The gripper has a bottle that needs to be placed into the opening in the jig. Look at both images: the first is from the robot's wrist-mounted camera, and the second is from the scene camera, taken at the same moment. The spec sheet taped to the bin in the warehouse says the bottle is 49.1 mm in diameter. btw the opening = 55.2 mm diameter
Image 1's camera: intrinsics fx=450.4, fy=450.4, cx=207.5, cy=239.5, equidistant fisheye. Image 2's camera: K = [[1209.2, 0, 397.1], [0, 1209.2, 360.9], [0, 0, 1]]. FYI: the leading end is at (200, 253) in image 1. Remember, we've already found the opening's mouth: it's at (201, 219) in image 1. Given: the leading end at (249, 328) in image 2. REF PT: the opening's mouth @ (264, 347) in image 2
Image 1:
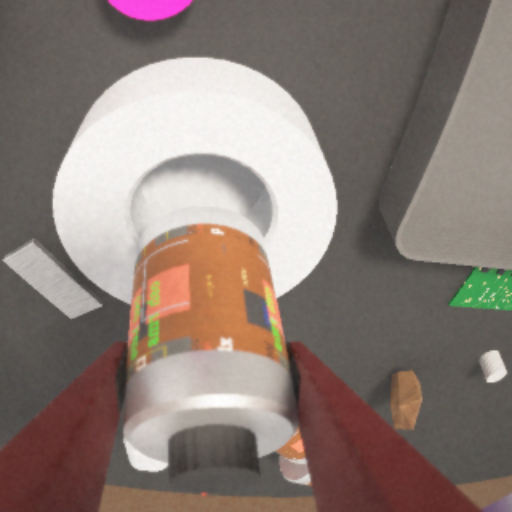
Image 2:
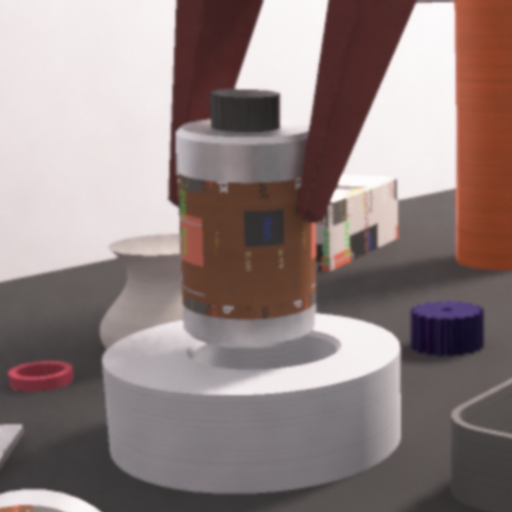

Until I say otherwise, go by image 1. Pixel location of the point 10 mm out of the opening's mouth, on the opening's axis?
(201, 236)
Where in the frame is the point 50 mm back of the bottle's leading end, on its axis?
(207, 367)
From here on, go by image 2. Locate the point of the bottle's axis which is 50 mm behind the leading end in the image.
(247, 196)
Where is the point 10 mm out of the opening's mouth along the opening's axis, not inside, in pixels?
(263, 321)
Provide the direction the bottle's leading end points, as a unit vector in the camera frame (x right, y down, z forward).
[-0.02, 0.94, 0.33]
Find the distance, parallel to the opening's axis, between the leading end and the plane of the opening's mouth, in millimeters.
9 mm
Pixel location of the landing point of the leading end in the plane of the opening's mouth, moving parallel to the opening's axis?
(251, 353)
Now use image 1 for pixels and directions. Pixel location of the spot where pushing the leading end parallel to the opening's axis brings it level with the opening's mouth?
(201, 237)
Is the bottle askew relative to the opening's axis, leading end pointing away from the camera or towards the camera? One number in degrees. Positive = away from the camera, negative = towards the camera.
-1.2
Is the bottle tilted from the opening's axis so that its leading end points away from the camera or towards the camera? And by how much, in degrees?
towards, 1.2°
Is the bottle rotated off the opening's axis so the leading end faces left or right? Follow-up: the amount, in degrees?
left, 3.0°
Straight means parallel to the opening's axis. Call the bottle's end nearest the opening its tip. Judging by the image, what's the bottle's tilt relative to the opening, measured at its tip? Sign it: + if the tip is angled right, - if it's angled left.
-3.0°
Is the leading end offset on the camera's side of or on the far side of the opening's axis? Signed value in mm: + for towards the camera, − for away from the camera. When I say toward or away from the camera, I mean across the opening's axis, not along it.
-9
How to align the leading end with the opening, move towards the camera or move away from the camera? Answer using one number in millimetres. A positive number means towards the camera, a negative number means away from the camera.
9
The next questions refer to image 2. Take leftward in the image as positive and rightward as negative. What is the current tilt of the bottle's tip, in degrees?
1.7°
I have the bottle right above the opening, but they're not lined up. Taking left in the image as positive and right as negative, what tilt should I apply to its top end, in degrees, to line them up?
1.7°
